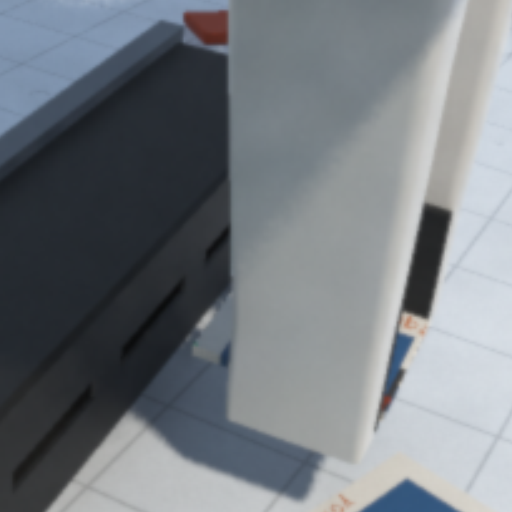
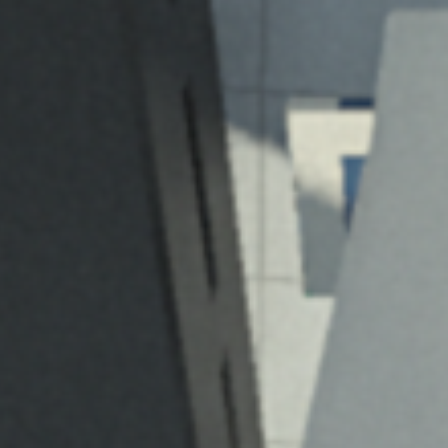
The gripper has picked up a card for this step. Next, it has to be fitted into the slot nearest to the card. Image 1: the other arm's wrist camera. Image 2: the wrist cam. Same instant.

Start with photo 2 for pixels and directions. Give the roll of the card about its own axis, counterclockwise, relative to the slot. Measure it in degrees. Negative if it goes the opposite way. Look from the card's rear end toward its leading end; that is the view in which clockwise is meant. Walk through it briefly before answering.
Across its leading end, its midline runs from (287, 105) to (305, 290)
Matched to the slot, that would run from (289, 97) to (303, 299)
So it's rolled about 7° counterclockwise
Answer: 7
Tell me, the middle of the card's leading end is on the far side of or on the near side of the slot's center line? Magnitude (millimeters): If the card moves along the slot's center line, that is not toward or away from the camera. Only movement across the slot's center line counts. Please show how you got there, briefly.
Photo 2: leading end at (296, 202), slot at (201, 192)
Photo 1: leading end at (222, 306), slot at (154, 318)
Let g be the gap along the axis, d the offset away from photo 2's camera, and s the offset downward in photo 2
s ≈ 1.1 mm
In photo 2 it looks 9.3 mm out along the axis: 0.97 g + 0.22 d = 9.3
In photo 1 it looks -5.3 mm across the axis (down is positive): 1.0 d + 0.04 s = -5.3
Solving: g = 10.8 mm, d = -5.3 mm
Answer: 5.3 mm to the near side
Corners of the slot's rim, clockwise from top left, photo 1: (185, 276), (183, 292), (121, 364), (123, 348)
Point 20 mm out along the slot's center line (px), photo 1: (266, 355)
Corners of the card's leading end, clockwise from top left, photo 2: (288, 98), (306, 283), (304, 297), (286, 111)
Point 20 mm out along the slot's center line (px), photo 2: (394, 189)
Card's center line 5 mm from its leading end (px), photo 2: (347, 202)
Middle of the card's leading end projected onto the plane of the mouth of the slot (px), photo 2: (189, 203)
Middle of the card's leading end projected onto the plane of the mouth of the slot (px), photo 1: (162, 287)
